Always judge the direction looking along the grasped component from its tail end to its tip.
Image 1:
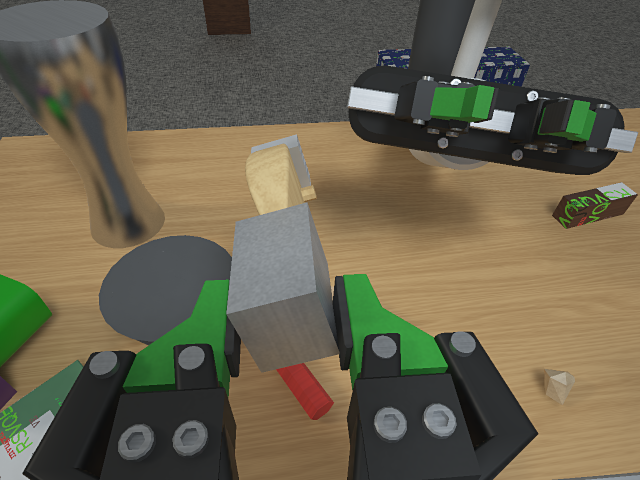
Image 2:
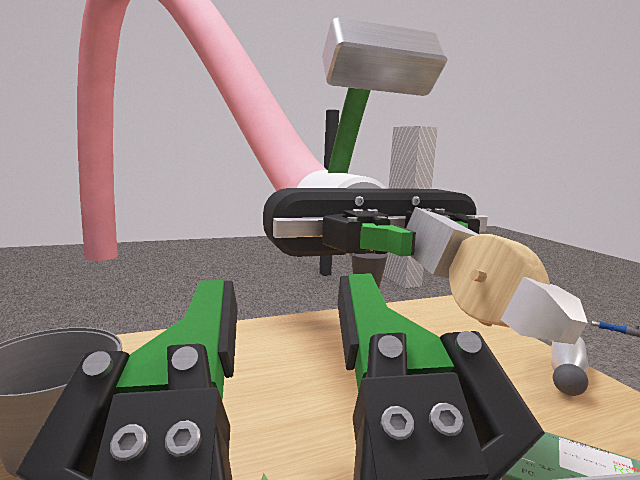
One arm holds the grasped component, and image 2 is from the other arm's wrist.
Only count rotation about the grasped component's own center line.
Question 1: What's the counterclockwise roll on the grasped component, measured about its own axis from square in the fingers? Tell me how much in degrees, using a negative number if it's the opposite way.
+16
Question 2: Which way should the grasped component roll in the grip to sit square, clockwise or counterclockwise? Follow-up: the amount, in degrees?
16 degrees clockwise
